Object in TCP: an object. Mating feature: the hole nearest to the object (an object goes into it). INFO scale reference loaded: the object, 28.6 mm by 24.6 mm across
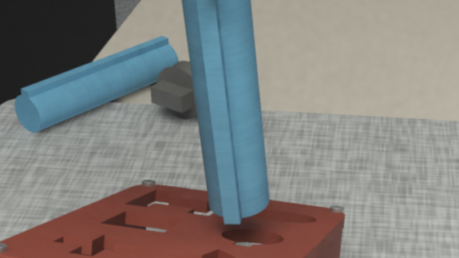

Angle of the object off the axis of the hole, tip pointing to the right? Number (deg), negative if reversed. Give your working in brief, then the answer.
Tip at (239, 201)
50 mm back along its center line: (226, 92)
If it were straight, that would be at (249, 79)
The difference has a component of 20.9 px to the left
At about 2.59 px/mm, that's 20.9 / 2.59 = 8.1 mm
Its rear end leans asin(8.1 / 50) = 9° that way, so its tip points to the right
Final answer: +9
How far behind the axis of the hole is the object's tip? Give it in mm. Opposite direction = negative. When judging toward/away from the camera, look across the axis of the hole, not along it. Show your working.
Tip at (239, 201), hole at (252, 236)
Gap along the axis ≈ 14.1 mm
Pushed straight in, it lands at (236, 234)
Its miss has a component of 0.7 px away from the viewer
Scale that way ≈ 0.58 px/mm
Offset = 0.7 / 0.58 = 1.2 mm
Final answer: +1.2
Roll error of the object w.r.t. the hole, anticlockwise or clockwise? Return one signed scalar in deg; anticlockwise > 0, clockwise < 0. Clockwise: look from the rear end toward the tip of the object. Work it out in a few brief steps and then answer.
Across its tip, its midline runs from (209, 200) to (268, 201)
Matched to the hole, that would run from (210, 198) to (268, 203)
So it's rolled about 7° anticlockwise
Final answer: +7
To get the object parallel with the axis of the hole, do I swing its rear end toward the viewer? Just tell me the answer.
no
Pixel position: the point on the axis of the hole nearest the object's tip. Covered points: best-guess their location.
(255, 203)
